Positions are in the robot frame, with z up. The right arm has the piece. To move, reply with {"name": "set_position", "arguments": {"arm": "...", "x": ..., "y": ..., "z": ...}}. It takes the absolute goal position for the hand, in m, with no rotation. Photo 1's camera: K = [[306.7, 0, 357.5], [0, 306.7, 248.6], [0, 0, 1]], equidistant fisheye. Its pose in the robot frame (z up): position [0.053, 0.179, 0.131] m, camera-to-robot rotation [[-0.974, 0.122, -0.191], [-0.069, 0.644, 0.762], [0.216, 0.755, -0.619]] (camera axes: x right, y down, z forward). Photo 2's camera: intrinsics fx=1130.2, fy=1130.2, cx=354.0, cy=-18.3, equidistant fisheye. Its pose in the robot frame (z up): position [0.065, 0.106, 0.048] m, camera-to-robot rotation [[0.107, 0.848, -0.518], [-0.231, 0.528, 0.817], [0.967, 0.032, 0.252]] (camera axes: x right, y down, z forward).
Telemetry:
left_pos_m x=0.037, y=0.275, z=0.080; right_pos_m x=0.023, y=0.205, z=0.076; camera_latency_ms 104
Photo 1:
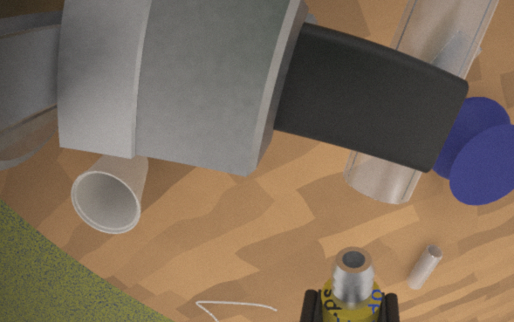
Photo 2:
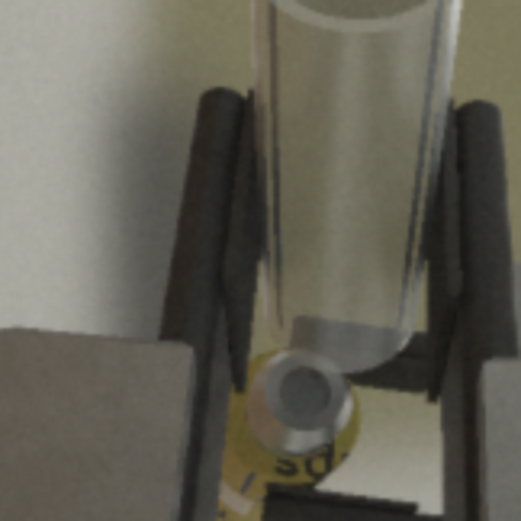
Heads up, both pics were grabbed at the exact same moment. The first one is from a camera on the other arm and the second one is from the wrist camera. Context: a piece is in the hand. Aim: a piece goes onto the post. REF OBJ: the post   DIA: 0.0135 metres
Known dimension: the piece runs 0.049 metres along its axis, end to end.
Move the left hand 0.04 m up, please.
{"name": "set_position", "arguments": {"arm": "left", "x": 0.037, "y": 0.275, "z": 0.120}}

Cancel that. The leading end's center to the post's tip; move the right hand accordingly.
{"name": "set_position", "arguments": {"arm": "right", "x": 0.027, "y": 0.231, "z": 0.077}}
